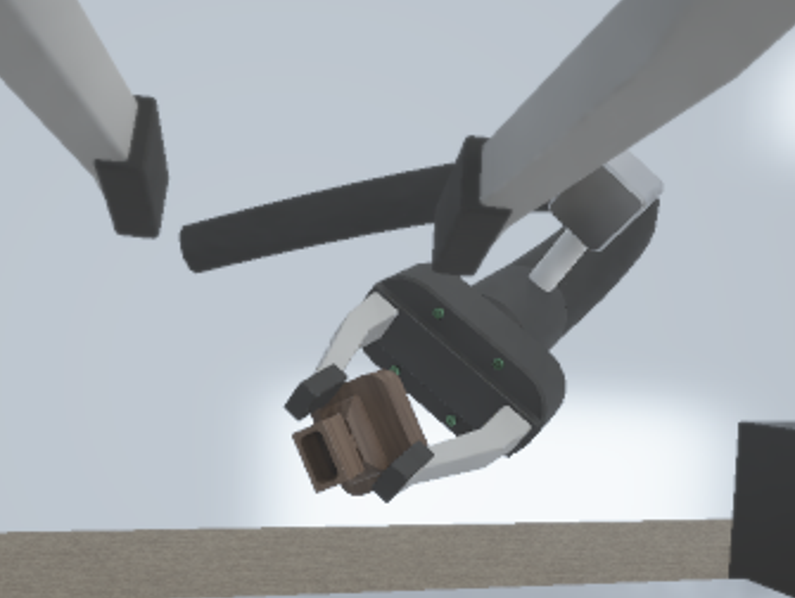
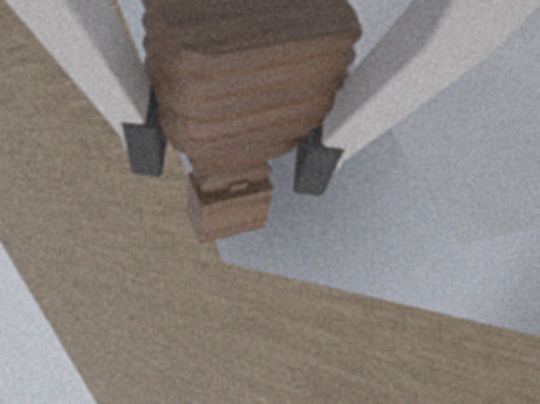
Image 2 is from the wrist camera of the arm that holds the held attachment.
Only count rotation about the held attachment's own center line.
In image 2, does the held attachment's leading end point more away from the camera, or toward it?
Away

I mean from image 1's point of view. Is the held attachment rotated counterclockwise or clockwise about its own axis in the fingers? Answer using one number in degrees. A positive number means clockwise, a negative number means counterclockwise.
26

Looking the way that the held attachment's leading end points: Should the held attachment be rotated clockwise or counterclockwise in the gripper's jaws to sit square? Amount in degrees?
Clockwise, 26 deg

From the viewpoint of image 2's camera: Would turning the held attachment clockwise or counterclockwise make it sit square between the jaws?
Clockwise
